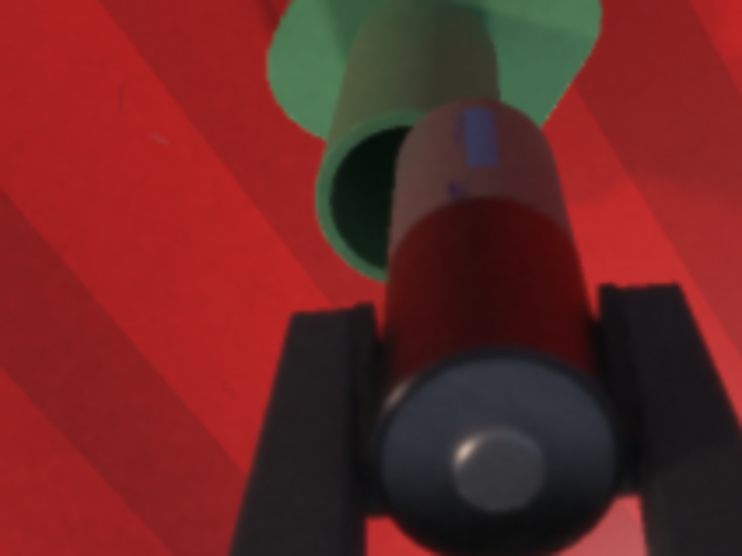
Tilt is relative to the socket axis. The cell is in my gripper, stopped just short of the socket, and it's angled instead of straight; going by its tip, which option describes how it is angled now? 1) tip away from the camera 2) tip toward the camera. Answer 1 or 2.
1

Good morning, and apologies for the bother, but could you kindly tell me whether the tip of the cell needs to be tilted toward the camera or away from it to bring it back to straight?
Toward

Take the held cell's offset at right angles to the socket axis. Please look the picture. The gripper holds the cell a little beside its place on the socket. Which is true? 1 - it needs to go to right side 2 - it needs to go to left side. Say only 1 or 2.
2

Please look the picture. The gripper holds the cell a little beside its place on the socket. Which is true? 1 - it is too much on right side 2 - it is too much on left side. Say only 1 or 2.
1

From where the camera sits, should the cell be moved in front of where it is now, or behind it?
behind

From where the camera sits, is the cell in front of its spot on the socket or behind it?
in front
